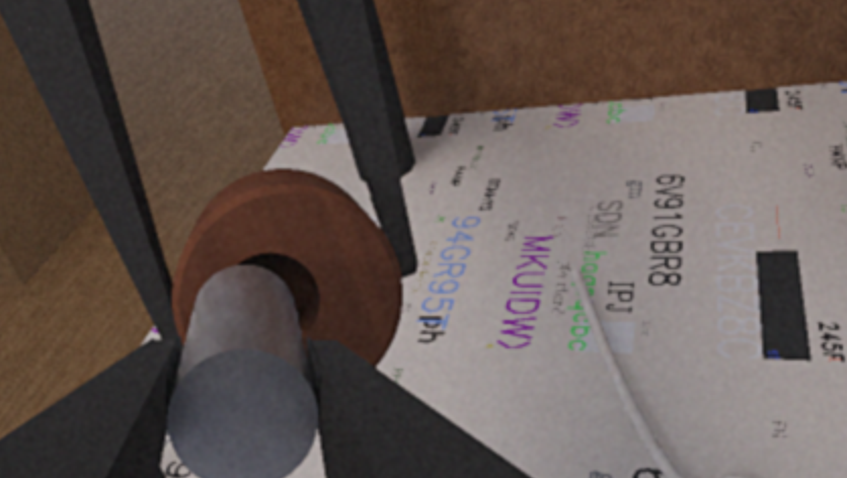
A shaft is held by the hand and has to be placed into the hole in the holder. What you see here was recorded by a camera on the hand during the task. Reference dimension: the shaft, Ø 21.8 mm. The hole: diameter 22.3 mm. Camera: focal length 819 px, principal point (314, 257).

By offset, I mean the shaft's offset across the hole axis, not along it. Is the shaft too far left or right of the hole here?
left
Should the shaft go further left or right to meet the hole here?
right
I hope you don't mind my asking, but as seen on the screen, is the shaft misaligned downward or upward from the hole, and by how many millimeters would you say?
Downward, 1.2 mm
